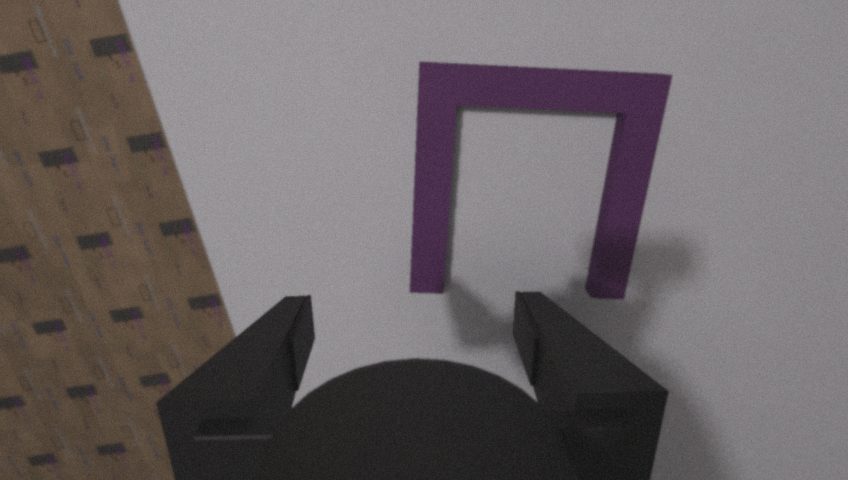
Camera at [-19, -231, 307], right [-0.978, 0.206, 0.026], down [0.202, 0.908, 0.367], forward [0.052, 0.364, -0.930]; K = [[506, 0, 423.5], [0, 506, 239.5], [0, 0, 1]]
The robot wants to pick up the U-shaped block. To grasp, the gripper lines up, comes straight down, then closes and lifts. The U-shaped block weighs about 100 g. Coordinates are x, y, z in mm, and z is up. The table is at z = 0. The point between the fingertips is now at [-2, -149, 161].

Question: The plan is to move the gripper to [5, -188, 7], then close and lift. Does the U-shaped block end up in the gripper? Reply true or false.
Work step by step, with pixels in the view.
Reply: Open fingertips: [329, 128] and [441, 126]
Their height above the table: 7 mm
Way in: a finger hits the U-shaped block at [443, 114].
Answer: false

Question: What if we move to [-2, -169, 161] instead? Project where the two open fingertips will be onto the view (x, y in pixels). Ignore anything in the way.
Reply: [295, 262] and [504, 259]

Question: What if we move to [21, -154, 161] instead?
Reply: [240, 316] and [442, 313]

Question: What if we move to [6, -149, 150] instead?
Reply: [296, 305] and [485, 302]

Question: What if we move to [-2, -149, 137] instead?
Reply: [324, 284] and [502, 281]
